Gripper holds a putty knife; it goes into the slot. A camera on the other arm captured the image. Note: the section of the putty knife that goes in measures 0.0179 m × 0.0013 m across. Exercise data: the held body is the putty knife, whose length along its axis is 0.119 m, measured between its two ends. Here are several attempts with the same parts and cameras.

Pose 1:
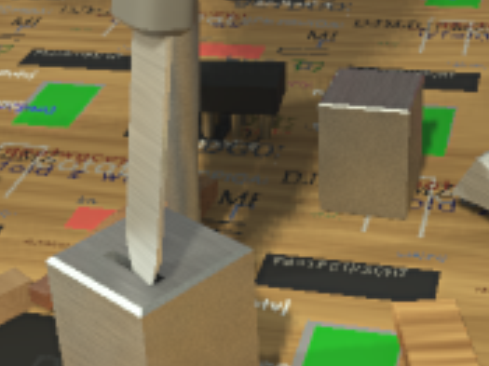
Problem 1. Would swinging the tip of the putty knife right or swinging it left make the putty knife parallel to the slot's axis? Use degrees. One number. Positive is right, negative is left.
8
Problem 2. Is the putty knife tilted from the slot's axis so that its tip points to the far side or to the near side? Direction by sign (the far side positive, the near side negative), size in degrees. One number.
-7
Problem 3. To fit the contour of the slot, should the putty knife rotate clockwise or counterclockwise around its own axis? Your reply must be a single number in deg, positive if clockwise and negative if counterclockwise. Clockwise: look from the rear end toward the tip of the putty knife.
-16
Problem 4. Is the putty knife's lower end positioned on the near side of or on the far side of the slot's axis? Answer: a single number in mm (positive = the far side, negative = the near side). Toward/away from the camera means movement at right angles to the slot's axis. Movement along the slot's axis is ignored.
-6.7
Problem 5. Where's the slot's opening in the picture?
(133, 266)
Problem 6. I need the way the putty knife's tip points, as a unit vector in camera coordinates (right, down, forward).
[-0.05, 0.92, 0.39]
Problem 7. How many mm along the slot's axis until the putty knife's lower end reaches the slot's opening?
1.0 mm

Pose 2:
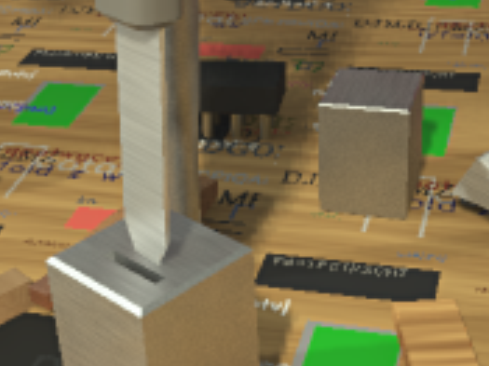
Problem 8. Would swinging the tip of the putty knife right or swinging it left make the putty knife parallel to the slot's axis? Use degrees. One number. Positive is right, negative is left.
4
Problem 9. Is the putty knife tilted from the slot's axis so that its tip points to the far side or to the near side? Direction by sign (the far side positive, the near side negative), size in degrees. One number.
-3
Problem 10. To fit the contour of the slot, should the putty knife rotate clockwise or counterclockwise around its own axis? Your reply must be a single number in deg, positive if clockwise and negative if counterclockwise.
-6
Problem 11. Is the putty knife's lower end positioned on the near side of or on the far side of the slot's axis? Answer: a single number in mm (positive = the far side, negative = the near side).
3.0
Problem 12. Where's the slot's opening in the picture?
(133, 266)
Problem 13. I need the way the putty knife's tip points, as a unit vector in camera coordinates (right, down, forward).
[0.01, 0.89, 0.46]
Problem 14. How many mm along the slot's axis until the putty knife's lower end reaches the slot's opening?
0.3 mm
